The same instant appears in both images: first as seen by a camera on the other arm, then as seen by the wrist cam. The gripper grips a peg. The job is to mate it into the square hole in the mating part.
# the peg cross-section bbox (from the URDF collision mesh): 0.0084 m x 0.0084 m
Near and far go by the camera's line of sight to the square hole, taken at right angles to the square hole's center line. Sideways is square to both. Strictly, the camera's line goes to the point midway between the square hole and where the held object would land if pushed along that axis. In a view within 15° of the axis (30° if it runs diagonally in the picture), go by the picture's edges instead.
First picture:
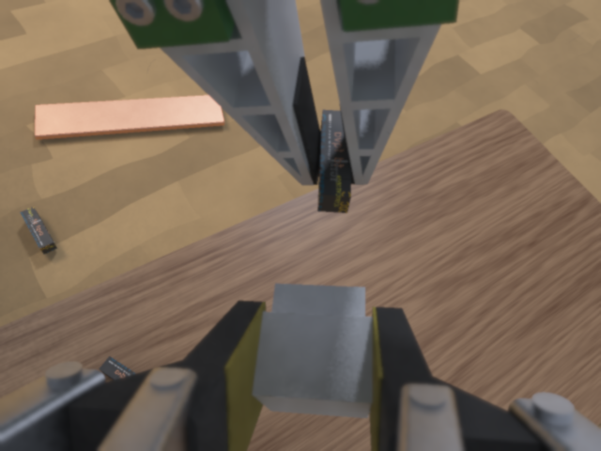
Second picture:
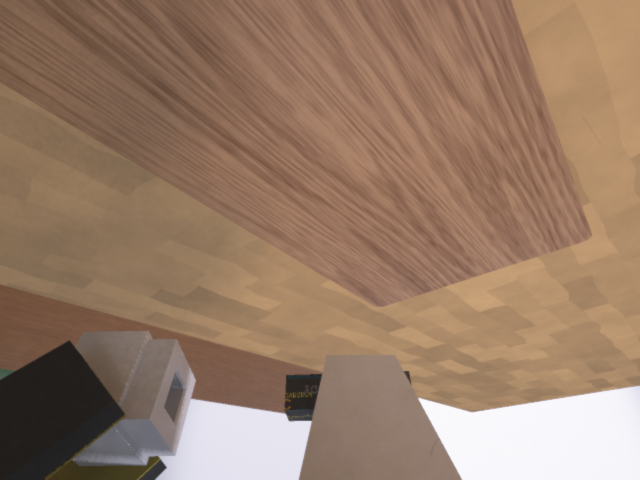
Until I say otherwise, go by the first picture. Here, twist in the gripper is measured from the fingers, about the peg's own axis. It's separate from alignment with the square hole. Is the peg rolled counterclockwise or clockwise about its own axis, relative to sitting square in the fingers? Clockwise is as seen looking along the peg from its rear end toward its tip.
Counterclockwise

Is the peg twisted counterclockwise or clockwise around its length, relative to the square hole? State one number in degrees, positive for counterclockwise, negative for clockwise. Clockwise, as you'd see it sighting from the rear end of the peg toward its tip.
7

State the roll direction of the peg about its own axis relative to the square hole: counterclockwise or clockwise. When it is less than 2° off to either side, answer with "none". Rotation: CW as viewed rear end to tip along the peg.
Counterclockwise

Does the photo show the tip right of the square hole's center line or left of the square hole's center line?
Right

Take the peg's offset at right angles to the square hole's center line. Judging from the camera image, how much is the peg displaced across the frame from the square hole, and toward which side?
1.5 mm toward the right

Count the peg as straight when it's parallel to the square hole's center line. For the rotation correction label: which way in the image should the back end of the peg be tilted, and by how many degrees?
Right, 2°

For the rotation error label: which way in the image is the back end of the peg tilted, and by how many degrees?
Left, 2°
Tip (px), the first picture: (333, 204)
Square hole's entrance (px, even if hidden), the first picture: (322, 301)
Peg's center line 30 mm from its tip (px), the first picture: (335, 121)
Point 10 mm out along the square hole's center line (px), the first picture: (324, 263)
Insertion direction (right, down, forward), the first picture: [-0.08, 0.87, -0.49]
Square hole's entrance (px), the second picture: (176, 396)
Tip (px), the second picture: (287, 398)
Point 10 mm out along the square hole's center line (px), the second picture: (216, 396)
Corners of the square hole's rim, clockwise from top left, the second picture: (176, 370), (185, 388), (175, 423), (165, 405)
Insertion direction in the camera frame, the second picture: [-1.00, 0.02, 0.02]
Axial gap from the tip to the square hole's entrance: 2.77 cm
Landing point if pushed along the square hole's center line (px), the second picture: (177, 399)
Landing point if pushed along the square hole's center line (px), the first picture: (328, 301)
